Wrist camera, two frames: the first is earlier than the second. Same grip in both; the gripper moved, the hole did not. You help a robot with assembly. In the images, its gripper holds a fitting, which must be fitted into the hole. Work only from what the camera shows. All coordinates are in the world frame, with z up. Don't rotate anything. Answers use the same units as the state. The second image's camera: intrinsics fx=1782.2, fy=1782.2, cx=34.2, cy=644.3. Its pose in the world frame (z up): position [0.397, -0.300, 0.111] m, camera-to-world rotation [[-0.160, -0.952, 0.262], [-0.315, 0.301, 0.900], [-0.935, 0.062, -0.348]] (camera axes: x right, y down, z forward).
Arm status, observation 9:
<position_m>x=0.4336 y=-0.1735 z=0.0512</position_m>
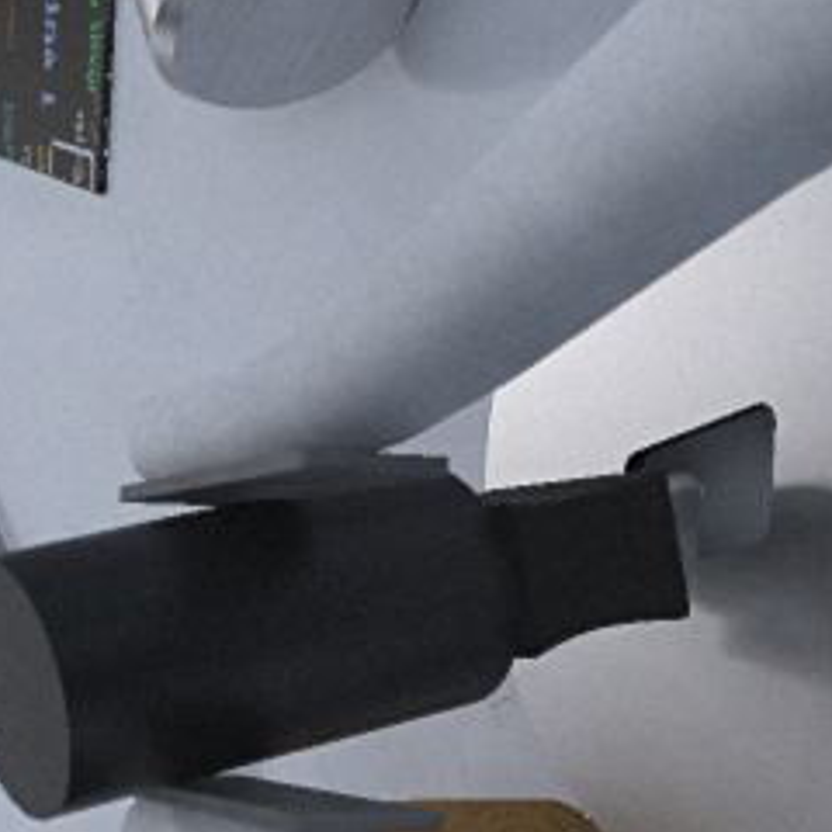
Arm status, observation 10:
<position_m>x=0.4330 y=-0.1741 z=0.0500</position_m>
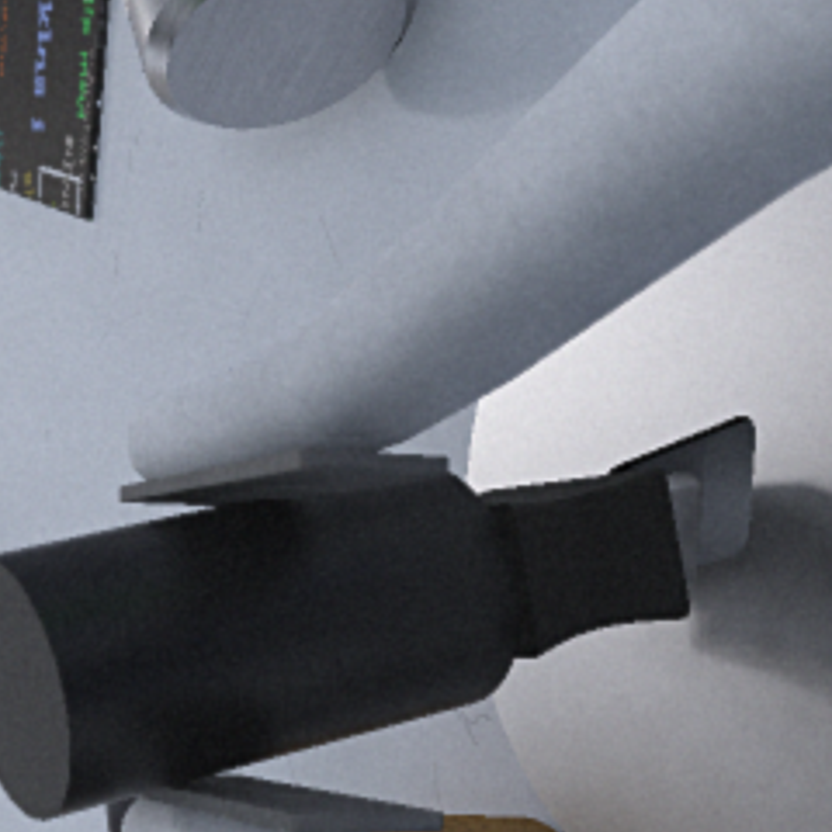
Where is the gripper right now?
x=0.4330 y=-0.1741 z=0.0500

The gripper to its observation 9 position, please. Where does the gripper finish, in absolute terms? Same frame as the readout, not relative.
x=0.4336 y=-0.1735 z=0.0512

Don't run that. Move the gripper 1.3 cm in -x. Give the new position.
x=0.4200 y=-0.1741 z=0.0500
